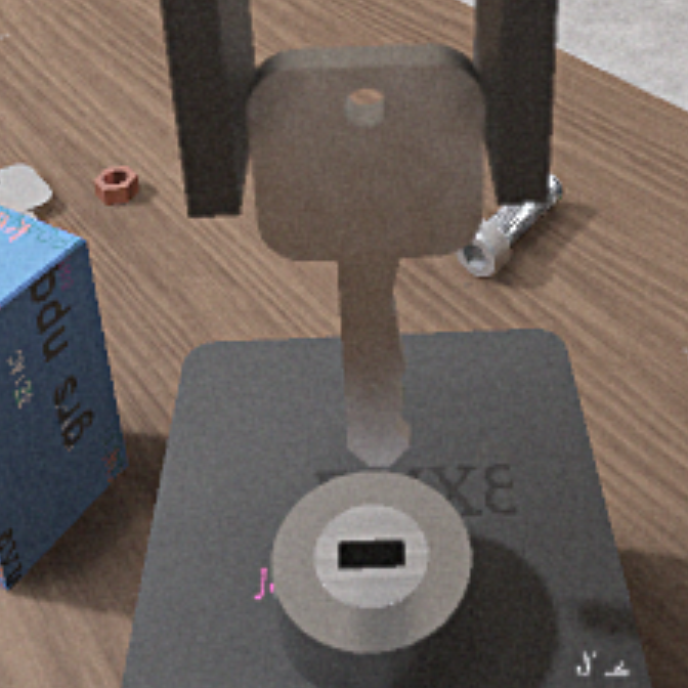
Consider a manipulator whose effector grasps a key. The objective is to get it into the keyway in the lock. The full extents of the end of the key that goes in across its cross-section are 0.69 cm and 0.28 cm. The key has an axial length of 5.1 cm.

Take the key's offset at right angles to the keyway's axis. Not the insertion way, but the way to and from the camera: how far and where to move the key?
3.7 mm closer to the camera

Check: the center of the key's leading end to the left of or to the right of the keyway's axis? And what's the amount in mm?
1.4 mm right

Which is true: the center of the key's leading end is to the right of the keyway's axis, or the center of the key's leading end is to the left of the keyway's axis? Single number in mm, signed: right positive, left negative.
+1.4

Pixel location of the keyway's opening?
(371, 554)

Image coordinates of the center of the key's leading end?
(379, 456)

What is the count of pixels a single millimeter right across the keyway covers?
8.9

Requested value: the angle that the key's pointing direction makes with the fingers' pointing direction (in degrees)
0

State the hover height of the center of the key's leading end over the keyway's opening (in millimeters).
11.1

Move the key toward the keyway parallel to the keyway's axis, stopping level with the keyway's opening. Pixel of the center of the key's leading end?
(382, 525)
